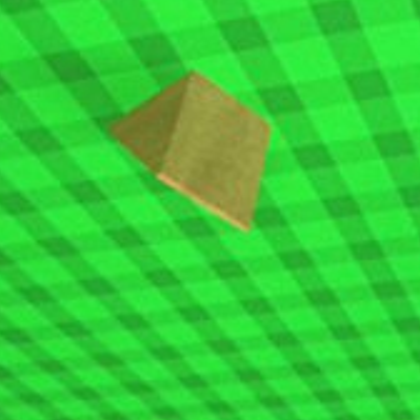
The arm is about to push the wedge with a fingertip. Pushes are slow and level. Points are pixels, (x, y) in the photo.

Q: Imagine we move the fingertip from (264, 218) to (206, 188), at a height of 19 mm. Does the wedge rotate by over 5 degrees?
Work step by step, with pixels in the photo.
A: In the photo, it goes mostly left.
The center of mass is at (192, 150). Projected to the push's height, it's at (189, 162).
The push's line passes below the center of mass.
Pushing left, below the center of mass, turns it clockwise.
Answer: Yes
